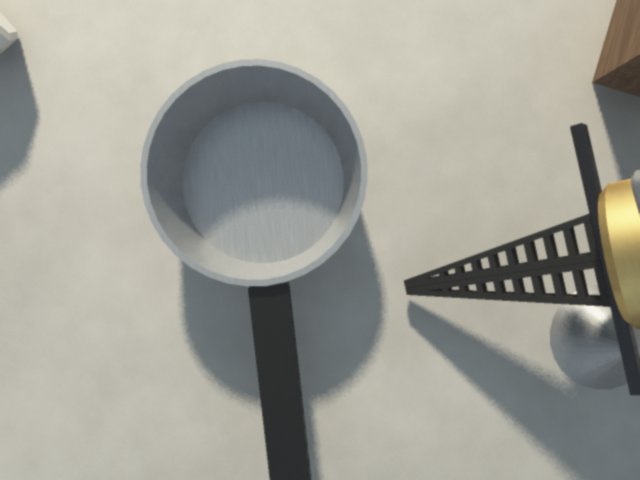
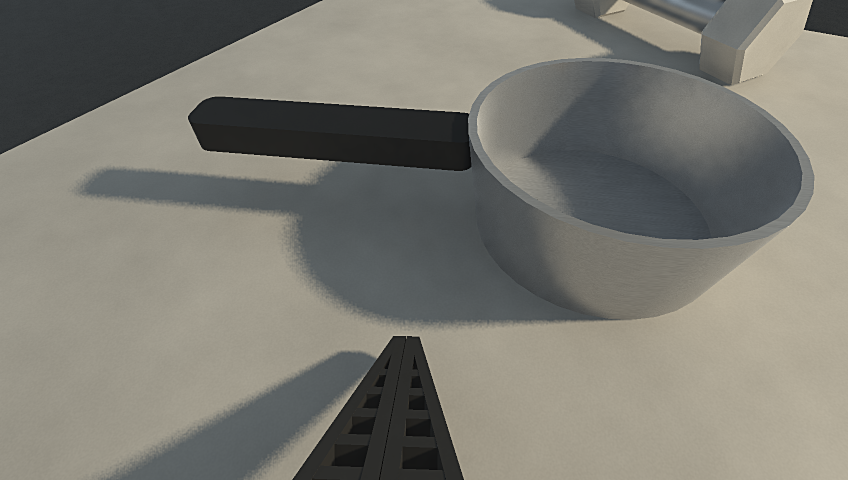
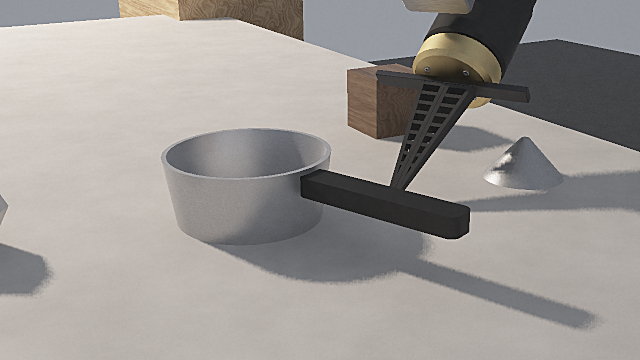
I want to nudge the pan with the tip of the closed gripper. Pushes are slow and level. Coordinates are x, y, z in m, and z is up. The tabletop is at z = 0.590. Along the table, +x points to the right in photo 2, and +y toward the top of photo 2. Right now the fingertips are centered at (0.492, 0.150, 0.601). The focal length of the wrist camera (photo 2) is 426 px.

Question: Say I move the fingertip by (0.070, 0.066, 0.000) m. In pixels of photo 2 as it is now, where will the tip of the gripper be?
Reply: (565, 208)

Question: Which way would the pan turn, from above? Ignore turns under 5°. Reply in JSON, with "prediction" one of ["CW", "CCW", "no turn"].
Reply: {"prediction": "no turn"}
